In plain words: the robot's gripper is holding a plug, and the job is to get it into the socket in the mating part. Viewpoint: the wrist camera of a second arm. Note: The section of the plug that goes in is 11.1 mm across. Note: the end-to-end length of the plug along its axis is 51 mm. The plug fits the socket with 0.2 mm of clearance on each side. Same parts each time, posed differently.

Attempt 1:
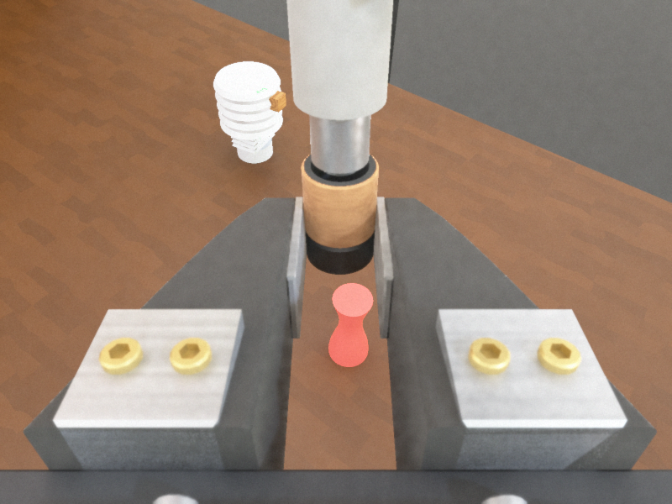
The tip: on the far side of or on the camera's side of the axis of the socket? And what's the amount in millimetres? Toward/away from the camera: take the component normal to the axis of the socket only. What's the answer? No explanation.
0.0 mm

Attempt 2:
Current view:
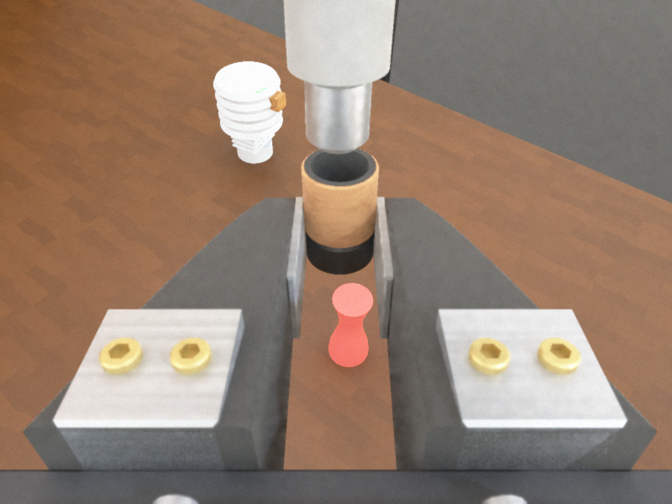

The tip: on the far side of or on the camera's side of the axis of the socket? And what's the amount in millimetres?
Camera's side, 4.5 mm

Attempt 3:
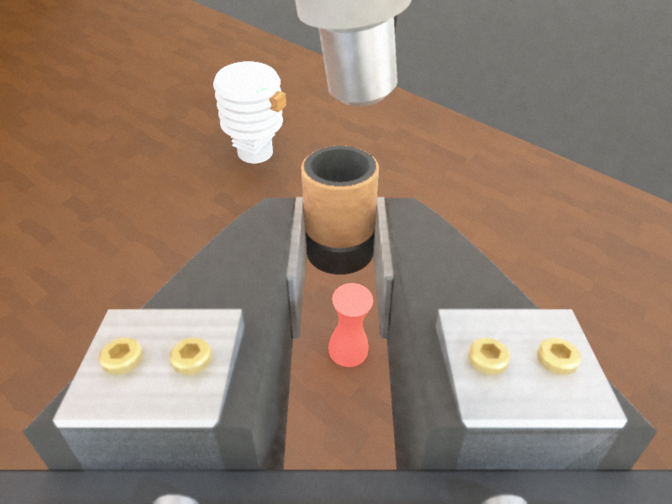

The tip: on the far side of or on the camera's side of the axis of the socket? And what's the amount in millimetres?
Camera's side, 5.5 mm

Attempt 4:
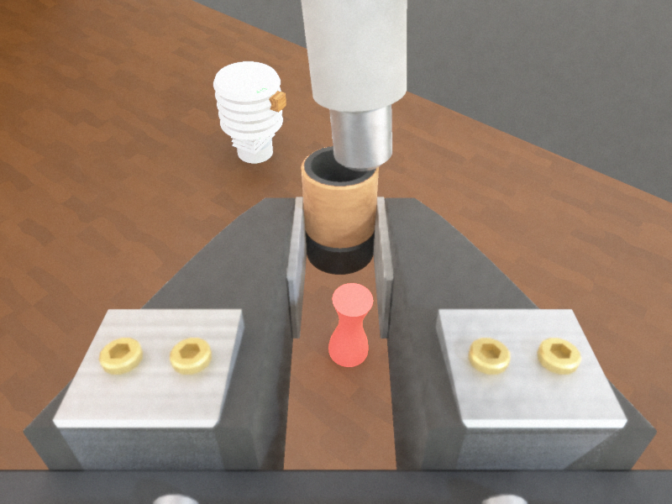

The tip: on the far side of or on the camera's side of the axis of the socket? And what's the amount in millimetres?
Camera's side, 0.2 mm

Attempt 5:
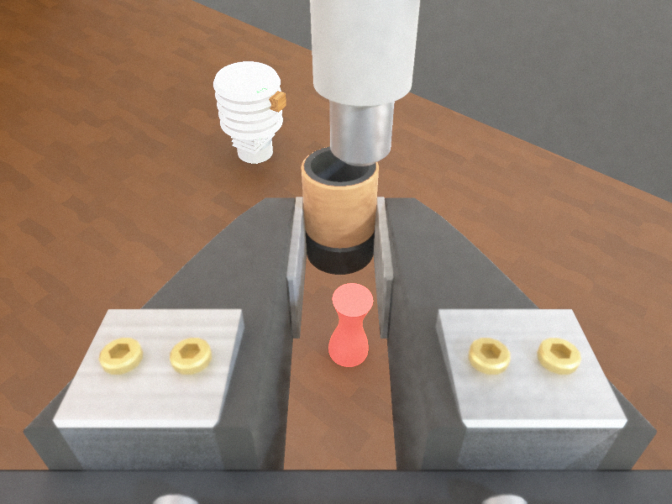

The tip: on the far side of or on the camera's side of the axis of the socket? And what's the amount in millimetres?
Camera's side, 2.2 mm
